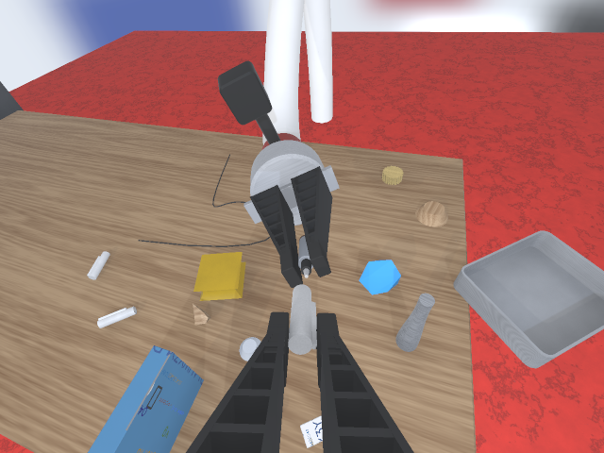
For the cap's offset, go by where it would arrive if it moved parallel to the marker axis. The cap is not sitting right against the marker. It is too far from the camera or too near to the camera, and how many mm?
Too far from the camera, by 3.1 mm.
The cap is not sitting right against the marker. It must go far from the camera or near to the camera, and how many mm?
Near to the camera, by 3.1 mm.
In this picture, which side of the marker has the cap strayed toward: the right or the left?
It has strayed toward the left.
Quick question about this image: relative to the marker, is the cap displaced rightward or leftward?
It's displaced leftward.
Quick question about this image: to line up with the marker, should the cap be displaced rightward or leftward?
It should be displaced rightward.
